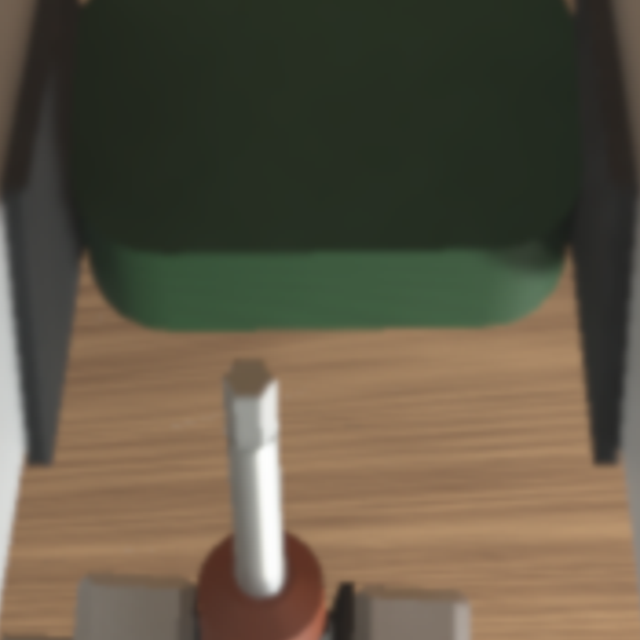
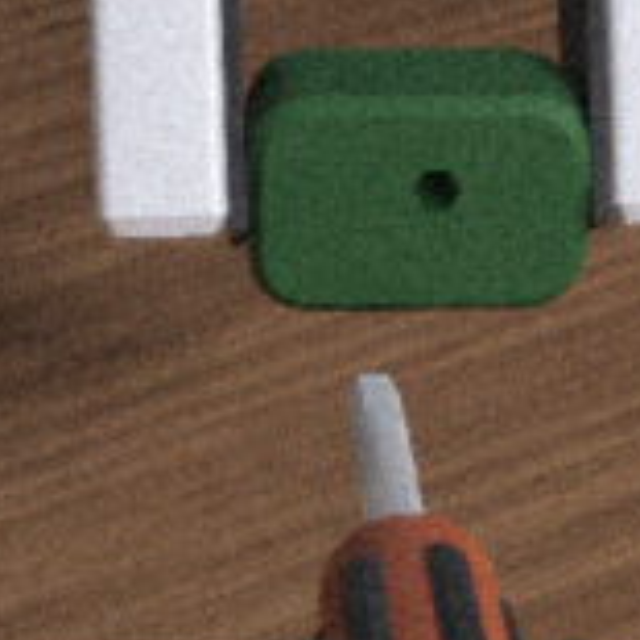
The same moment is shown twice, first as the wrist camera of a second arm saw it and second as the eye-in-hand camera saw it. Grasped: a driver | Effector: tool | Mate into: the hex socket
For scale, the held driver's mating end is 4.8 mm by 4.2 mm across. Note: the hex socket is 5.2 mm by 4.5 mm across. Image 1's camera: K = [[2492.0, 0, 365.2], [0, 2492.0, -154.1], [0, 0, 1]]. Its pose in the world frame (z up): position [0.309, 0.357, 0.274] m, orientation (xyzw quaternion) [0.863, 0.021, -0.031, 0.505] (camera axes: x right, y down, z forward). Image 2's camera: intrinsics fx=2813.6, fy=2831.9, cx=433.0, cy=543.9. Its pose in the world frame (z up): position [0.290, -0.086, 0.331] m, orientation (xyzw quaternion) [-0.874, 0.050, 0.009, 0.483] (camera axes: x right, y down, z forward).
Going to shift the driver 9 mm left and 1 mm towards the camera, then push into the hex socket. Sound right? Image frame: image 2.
No. That move goes the wrong way. Swing the driver's tail end 7 deg away from the camera, pivoting on its tip. Shift the driver 9 mm right and 1 mm towards the camera. Then guide it straight in.
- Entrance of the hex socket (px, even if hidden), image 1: (350, 215)
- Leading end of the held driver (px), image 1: (248, 378)
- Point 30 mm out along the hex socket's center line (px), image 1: (348, 357)
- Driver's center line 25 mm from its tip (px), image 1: (255, 497)
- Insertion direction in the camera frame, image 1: [0.01, -0.53, -0.85]
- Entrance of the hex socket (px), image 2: (436, 191)
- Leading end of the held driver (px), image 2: (372, 394)
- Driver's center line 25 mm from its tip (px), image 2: (389, 493)
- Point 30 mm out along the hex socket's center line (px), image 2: (461, 312)
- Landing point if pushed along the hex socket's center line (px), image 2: (349, 215)
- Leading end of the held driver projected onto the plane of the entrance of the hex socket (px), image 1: (231, 184)
